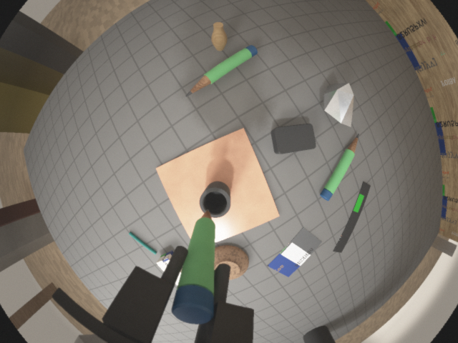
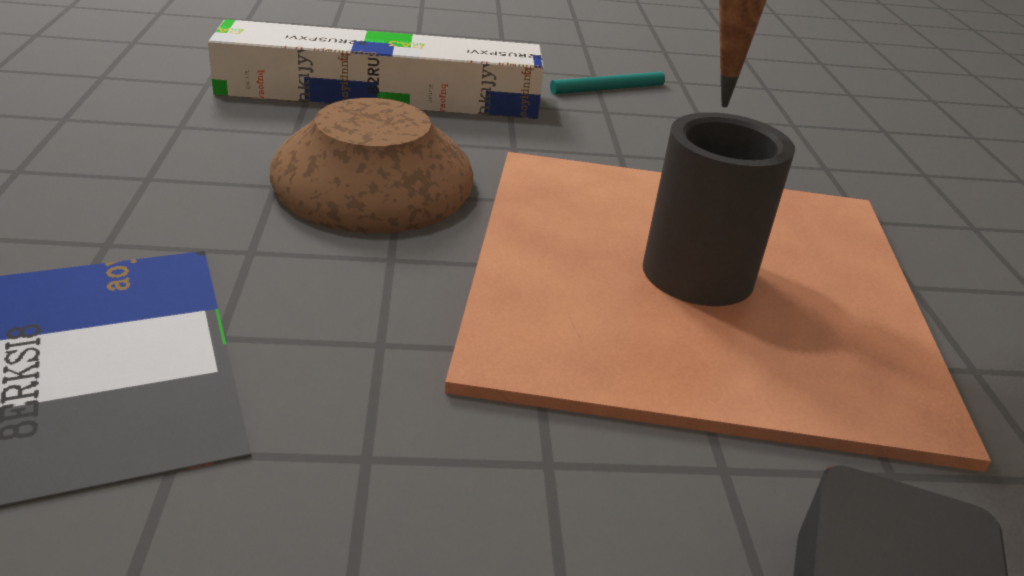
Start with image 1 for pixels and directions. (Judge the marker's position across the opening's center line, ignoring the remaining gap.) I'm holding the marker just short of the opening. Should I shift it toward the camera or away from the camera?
I should shift it toward the camera.
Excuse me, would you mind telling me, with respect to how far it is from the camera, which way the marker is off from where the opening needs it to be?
Too far from the camera
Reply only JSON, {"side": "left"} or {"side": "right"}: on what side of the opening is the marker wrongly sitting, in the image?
{"side": "left"}
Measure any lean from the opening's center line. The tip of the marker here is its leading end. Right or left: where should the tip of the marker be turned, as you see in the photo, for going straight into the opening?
right
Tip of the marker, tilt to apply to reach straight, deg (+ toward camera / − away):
-2°
